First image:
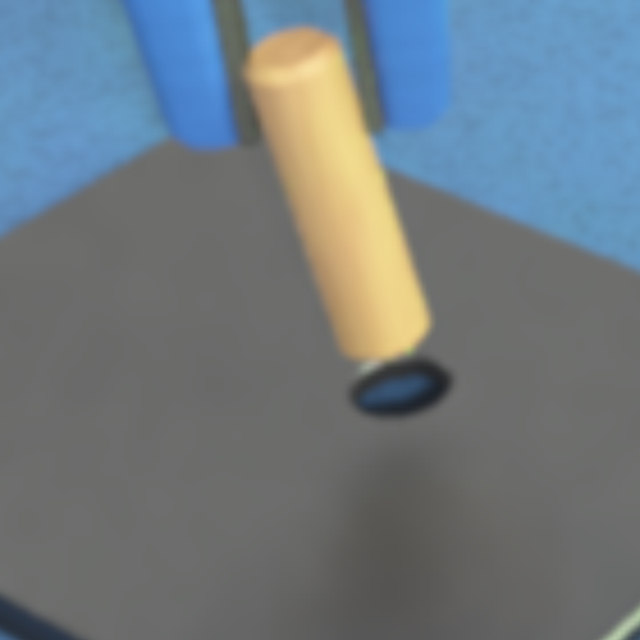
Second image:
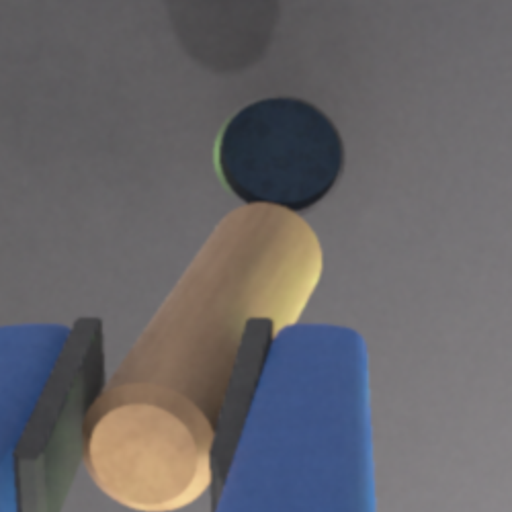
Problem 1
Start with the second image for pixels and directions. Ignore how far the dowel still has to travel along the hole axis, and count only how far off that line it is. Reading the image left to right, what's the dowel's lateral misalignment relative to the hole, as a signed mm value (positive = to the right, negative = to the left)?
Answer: +1.2 mm

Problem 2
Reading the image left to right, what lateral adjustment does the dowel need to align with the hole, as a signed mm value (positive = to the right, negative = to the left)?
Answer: -1.2 mm

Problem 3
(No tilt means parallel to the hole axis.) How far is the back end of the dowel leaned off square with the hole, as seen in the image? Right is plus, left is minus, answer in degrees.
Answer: -7°

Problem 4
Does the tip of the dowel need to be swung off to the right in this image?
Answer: No.

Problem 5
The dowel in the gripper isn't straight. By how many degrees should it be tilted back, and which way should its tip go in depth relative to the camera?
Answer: 2°, tip away from the camera

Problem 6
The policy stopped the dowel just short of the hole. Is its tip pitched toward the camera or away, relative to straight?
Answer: Its tip is pitched toward the camera.

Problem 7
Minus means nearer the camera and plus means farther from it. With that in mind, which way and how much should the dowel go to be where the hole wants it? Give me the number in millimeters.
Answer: -4.1 mm
